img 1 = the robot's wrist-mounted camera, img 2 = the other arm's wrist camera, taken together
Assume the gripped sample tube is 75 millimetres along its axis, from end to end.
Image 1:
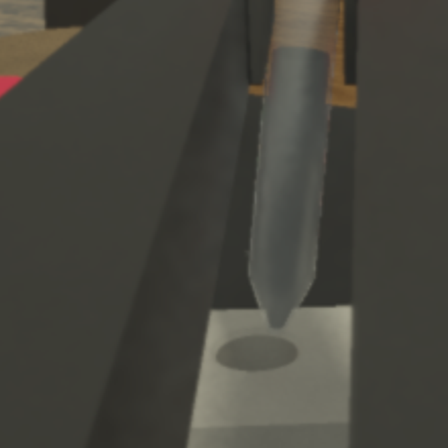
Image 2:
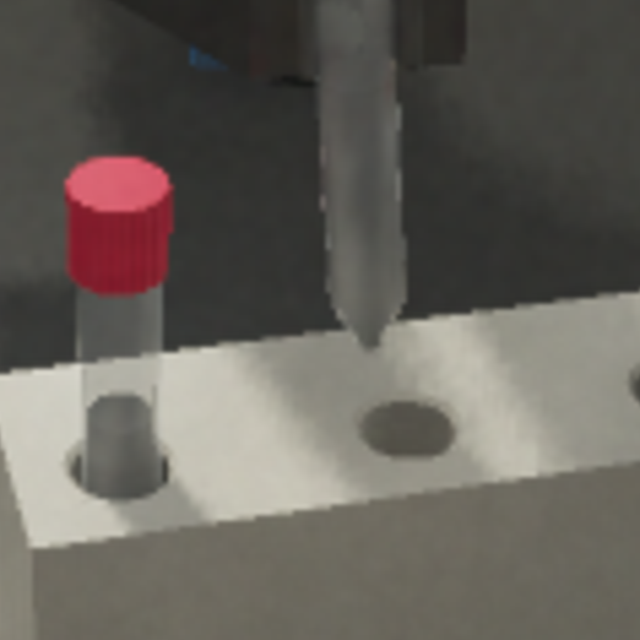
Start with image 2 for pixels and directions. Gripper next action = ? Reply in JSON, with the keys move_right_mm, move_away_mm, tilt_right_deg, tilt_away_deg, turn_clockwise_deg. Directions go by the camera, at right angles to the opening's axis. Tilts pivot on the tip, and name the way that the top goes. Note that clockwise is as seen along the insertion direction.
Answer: {"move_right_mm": 5.5, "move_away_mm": -6.6, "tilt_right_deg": 5, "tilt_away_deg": 2, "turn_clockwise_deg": 0}
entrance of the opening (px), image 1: (257, 348)
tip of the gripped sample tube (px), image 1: (276, 331)
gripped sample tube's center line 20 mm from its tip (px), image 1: (288, 199)
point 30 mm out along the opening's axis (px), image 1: (254, 157)
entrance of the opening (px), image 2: (408, 425)
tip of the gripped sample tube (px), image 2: (370, 350)
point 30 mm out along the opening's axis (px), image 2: (423, 229)
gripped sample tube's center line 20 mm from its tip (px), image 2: (363, 222)
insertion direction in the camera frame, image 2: [-0.03, 0.80, 0.60]
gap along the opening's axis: 6.5 mm
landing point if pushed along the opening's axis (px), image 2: (367, 391)
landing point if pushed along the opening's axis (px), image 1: (276, 373)
